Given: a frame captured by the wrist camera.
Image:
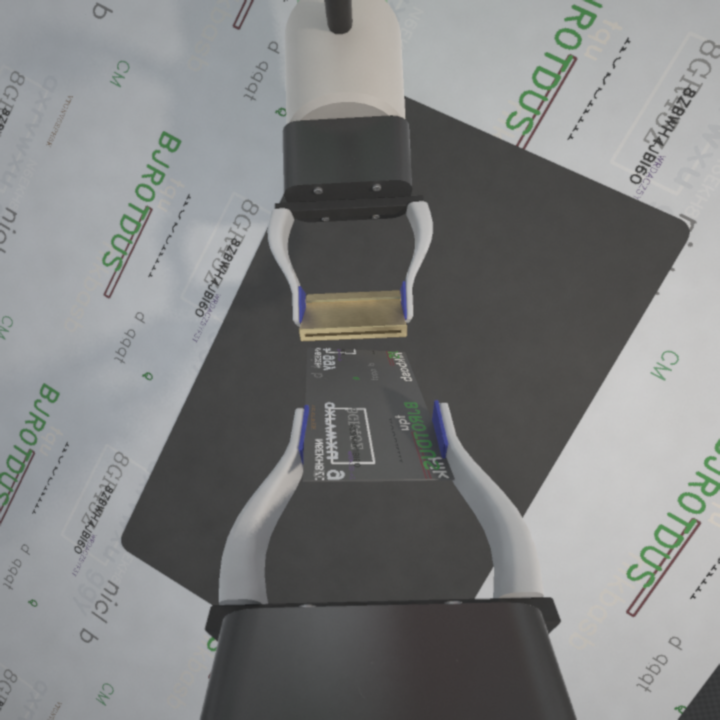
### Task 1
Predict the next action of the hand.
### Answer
Tilt the grasped plastic card's rear end 6 degrees left, pivoting on its tip. Twist it 9 degrees counterclockwise, as seen from its rear end. Shift the grasped plastic card 2.4 mm left and 4.0 mm to the near side. Then slide it straight in.
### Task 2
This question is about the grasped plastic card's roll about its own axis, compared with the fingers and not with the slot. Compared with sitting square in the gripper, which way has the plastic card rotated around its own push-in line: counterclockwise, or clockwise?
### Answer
It has rotated clockwise, by 9 degrees.
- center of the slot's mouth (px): [353, 333]
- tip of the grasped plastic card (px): [357, 350]
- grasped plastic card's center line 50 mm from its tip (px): [368, 411]
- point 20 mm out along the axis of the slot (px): [352, 352]
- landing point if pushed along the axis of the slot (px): [357, 339]
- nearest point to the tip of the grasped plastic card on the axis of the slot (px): [352, 344]
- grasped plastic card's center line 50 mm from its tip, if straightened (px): [356, 411]
